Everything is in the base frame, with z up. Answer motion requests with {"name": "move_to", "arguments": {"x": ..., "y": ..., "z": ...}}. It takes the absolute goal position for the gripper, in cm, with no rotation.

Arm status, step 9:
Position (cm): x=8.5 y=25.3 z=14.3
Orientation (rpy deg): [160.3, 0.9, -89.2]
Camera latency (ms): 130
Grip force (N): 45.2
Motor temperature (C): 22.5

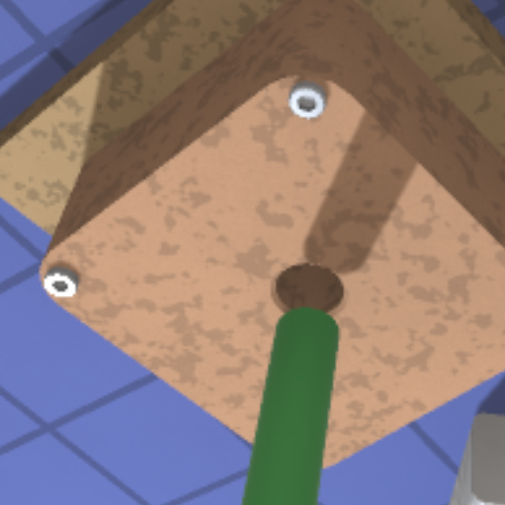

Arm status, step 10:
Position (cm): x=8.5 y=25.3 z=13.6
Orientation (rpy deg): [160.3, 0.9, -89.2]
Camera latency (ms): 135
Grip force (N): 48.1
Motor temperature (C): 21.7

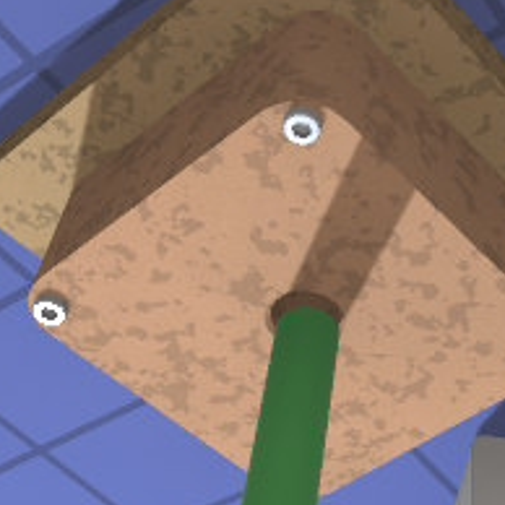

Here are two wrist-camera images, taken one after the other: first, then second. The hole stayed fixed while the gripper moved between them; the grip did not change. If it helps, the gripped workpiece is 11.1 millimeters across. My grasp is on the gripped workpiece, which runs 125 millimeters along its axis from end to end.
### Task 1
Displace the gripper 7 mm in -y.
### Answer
{"name": "move_to", "arguments": {"x": 8.5, "y": 24.6, "z": 13.6}}
